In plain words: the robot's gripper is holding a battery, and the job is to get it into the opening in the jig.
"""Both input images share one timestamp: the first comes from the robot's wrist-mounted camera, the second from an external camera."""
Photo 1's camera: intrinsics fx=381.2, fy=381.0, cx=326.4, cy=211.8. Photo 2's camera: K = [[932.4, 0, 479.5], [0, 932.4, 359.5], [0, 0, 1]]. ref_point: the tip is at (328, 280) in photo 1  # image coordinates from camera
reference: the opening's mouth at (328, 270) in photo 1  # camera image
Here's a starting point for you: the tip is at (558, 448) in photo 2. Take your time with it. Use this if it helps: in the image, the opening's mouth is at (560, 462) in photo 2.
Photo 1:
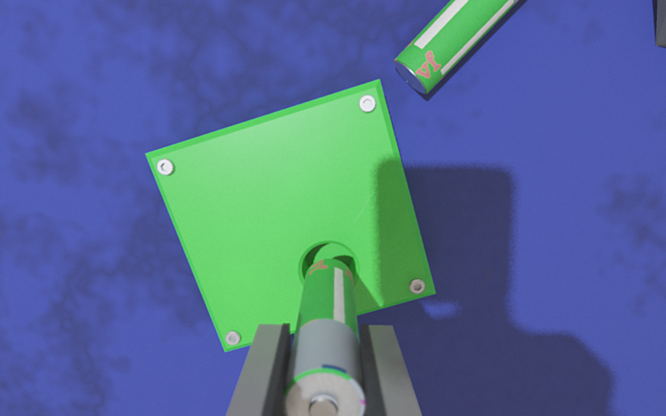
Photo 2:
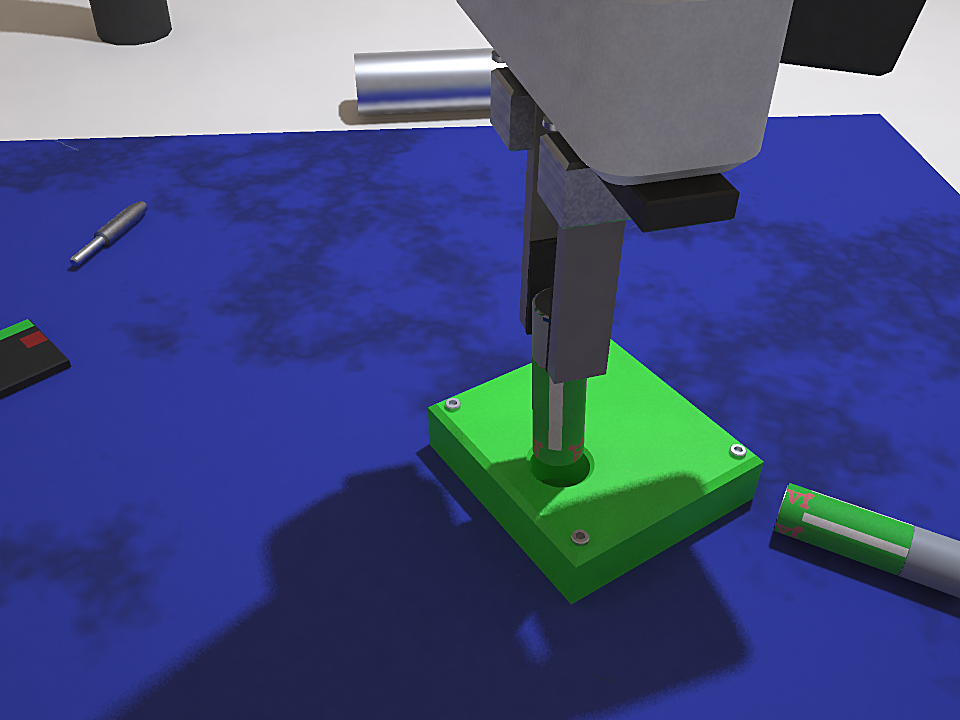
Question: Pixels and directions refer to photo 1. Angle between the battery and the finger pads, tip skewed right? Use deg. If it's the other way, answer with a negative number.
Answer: 1

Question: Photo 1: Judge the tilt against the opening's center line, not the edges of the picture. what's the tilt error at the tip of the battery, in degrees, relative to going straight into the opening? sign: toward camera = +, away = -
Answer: +3°

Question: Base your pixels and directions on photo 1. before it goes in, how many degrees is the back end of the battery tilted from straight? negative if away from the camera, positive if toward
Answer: -3°
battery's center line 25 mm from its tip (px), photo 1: (326, 326)

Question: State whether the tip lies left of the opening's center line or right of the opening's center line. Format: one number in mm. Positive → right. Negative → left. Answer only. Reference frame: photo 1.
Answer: 0.0
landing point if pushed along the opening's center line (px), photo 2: (556, 462)
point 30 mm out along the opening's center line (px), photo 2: (567, 381)
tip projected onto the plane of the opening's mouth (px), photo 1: (328, 273)
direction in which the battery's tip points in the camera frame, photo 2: [0.04, 0.78, 0.63]
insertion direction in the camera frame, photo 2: [-0.01, 0.77, 0.63]
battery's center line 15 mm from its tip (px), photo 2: (558, 408)
